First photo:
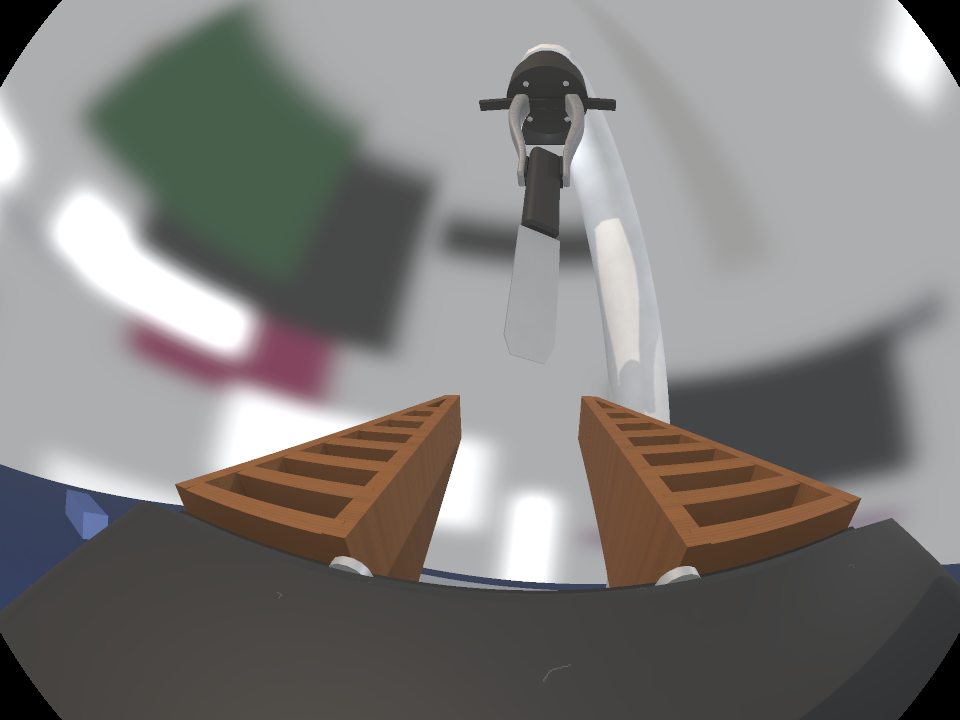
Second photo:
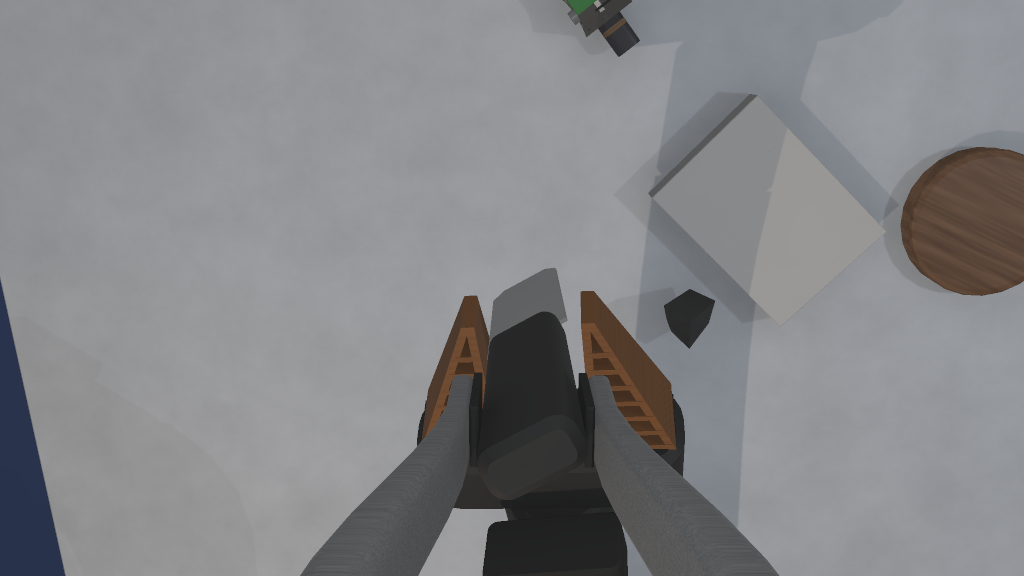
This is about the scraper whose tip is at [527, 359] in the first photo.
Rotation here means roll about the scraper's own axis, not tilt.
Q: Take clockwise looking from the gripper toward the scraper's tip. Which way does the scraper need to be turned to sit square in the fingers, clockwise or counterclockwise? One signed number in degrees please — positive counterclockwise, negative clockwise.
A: -29
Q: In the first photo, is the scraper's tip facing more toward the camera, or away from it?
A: Toward
